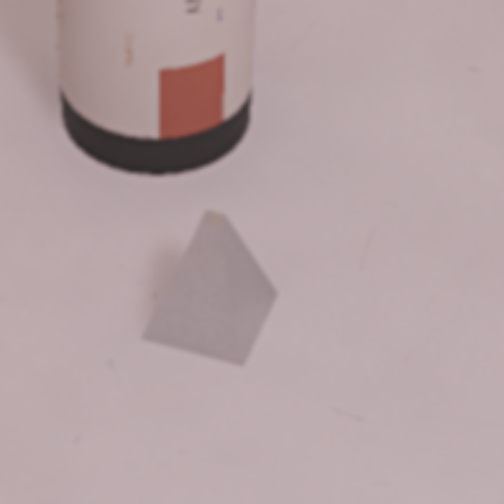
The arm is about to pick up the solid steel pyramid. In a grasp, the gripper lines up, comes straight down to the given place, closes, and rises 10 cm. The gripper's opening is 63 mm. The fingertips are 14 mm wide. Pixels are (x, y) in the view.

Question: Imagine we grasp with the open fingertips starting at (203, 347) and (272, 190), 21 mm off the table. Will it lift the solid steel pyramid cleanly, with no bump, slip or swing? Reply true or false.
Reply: true
